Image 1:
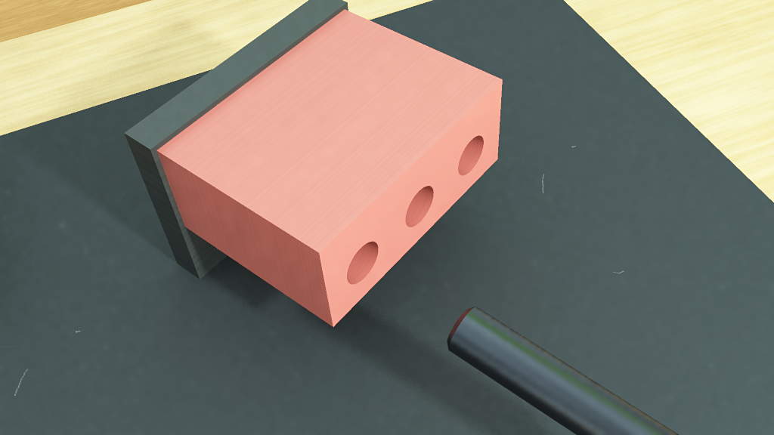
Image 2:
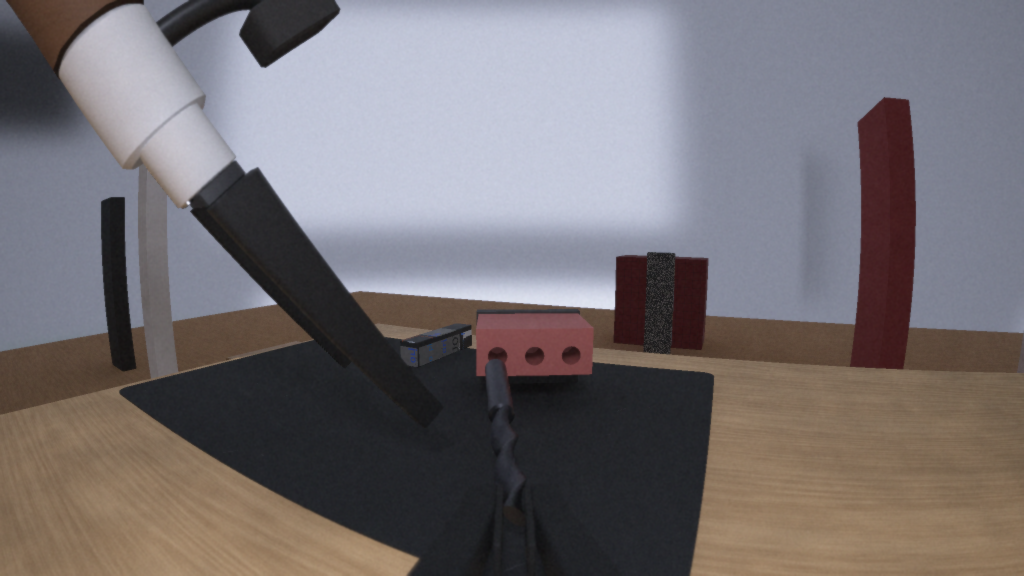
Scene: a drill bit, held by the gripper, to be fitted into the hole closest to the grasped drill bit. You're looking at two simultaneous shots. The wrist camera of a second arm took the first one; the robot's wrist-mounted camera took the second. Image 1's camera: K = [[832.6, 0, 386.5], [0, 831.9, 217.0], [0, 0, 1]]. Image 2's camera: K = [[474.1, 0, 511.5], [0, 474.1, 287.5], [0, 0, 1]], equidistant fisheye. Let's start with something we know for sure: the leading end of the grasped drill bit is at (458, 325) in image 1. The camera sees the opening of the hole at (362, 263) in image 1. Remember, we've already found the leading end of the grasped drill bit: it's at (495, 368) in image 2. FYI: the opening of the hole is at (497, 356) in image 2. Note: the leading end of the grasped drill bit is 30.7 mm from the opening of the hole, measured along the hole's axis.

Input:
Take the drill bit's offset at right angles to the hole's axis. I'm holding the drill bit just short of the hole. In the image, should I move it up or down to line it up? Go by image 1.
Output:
up

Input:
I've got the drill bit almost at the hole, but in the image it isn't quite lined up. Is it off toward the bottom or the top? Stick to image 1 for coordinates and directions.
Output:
bottom
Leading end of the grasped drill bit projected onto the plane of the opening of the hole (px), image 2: (495, 354)
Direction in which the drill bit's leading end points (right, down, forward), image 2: [-0.08, -0.23, 0.97]

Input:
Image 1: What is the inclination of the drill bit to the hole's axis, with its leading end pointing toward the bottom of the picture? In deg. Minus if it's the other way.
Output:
-1

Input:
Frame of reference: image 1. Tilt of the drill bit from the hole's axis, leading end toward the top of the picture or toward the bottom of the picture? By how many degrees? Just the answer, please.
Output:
1° up
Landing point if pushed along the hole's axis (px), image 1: (358, 263)

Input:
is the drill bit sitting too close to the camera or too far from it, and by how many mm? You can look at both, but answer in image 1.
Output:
too close to the camera, 1.9 mm

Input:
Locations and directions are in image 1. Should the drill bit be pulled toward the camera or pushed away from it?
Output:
pushed

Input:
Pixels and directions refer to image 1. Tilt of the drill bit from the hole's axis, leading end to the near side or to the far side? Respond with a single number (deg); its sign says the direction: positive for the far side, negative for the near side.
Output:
-7

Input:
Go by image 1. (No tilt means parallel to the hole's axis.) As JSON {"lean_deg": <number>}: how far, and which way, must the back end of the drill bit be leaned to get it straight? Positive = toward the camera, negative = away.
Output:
{"lean_deg": 7}
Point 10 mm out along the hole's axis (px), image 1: (393, 282)
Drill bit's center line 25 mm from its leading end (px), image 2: (497, 386)
